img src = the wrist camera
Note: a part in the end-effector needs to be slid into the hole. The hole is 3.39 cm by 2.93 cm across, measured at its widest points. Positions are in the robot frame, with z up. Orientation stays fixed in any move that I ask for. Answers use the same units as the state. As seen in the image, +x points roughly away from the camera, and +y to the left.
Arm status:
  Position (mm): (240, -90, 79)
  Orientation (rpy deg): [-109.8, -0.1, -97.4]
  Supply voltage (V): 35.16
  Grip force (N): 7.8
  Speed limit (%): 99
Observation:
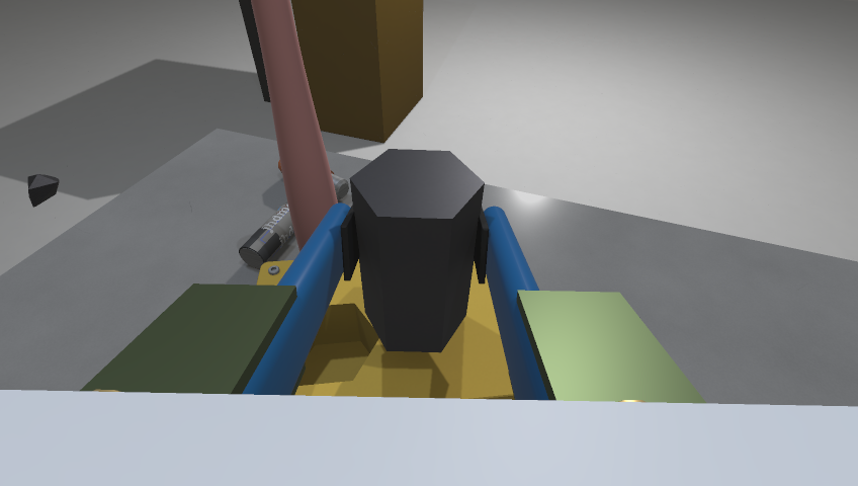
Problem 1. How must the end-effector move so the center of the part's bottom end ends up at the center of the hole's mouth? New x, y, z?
(240, -62, 69)
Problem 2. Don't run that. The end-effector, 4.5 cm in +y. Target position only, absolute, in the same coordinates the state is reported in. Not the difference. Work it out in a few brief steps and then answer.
Now at (240, -90, 79)
Move by (0, 45, 0)
x: 240 + 0 = 240
y: -90 + 45 = -45
z: 79 + 0 = 79
Final answer: (240, -45, 79)
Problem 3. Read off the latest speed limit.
99%
